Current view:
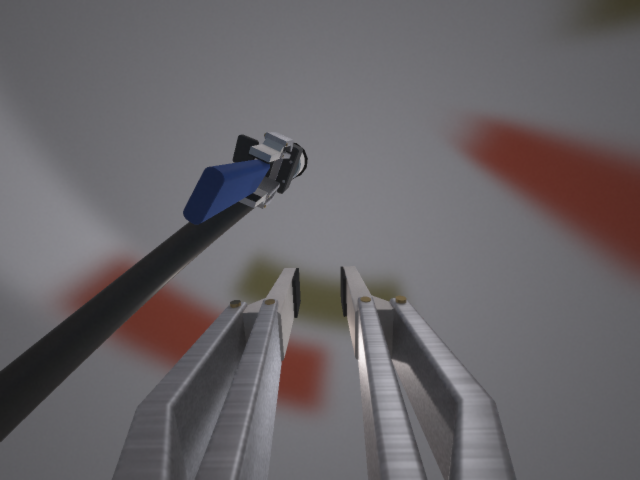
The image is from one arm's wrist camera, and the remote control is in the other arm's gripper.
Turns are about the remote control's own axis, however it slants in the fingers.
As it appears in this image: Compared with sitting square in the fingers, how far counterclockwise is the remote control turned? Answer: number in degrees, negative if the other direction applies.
-12.2
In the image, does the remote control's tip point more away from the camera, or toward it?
toward
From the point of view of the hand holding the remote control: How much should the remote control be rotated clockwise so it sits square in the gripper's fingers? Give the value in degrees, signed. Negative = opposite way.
12.2
